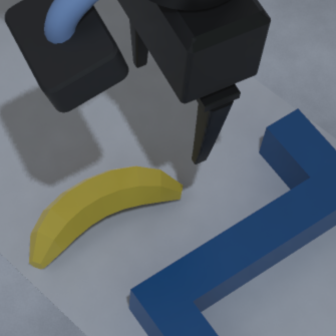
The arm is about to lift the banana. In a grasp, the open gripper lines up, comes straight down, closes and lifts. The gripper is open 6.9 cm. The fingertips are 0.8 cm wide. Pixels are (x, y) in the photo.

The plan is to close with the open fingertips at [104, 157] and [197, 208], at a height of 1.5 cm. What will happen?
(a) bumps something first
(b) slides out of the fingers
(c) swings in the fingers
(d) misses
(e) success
b
